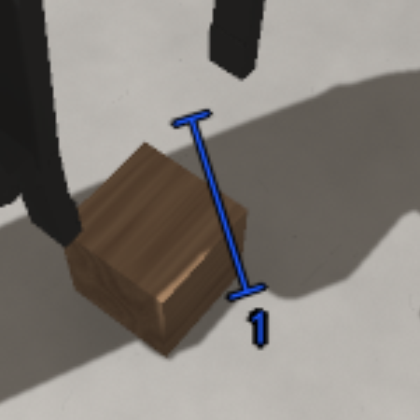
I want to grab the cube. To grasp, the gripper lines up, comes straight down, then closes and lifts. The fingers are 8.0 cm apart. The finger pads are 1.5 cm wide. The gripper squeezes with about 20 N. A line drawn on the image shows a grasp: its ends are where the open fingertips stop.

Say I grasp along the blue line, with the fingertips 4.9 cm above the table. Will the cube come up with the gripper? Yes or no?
No
